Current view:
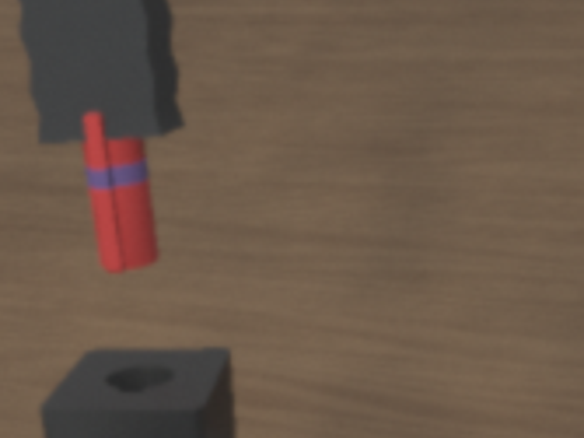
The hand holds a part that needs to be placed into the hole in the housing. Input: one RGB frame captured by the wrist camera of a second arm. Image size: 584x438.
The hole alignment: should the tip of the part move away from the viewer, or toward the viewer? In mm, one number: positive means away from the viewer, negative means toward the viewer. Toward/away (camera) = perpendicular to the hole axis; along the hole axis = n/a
-10.0

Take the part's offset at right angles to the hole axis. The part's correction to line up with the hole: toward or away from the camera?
Toward

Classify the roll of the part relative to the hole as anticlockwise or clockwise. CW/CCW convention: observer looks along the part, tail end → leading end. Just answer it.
clockwise
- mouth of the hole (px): (140, 377)
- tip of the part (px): (130, 262)
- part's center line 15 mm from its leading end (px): (113, 140)
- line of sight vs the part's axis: 77 degrees
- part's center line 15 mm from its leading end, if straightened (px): (116, 140)
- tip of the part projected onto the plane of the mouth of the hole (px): (139, 352)
